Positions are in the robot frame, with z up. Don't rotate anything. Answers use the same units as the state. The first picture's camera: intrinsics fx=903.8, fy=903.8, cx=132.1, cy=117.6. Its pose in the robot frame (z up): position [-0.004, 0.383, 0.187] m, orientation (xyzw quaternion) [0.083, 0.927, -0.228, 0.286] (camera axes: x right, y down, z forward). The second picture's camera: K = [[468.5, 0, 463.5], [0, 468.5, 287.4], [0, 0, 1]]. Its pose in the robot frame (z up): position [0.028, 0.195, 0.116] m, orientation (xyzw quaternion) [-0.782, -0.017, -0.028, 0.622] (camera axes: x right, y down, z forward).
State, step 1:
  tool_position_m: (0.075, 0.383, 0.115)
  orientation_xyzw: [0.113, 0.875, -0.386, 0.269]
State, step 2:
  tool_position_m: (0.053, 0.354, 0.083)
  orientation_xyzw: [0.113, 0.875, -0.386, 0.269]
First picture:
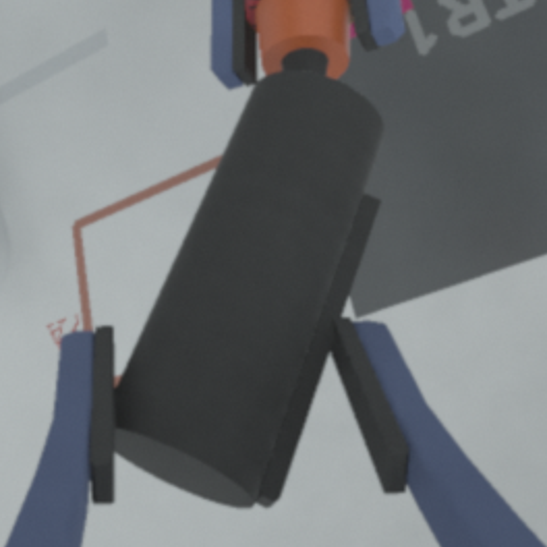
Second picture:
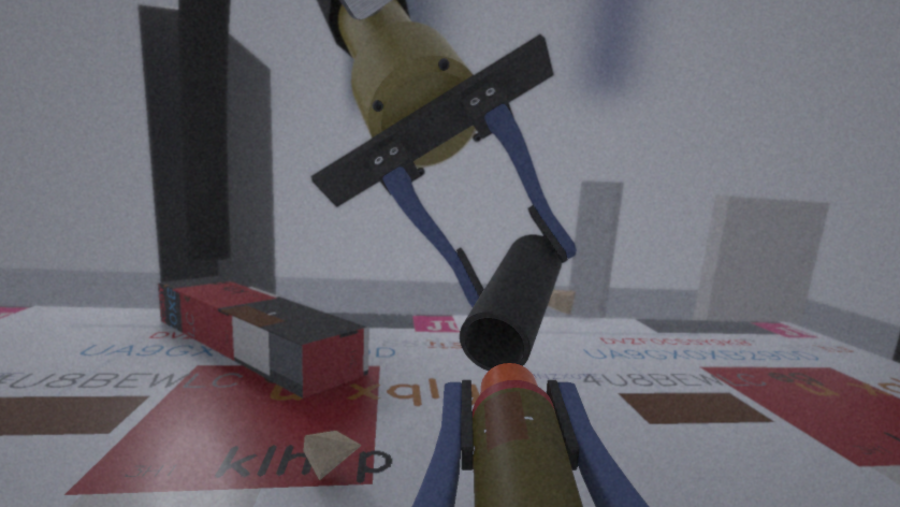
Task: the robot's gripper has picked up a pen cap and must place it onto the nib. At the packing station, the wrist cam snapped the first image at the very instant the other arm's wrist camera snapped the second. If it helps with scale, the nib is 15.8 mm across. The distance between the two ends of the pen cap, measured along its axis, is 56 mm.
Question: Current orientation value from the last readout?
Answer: [0.113, 0.875, -0.386, 0.269]
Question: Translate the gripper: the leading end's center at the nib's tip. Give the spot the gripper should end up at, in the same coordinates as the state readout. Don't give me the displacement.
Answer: (0.056, 0.348, 0.078)
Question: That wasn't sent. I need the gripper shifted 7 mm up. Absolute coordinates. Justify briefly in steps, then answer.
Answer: Now at (0.053, 0.354, 0.083)
Move by (0.000, 0.000, 0.007)
x: 0.053 + 0.000 = 0.053
y: 0.354 + 0.000 = 0.354
z: 0.083 + 0.007 = 0.090
Answer: (0.053, 0.354, 0.090)
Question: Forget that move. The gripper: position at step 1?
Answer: (0.075, 0.383, 0.115)
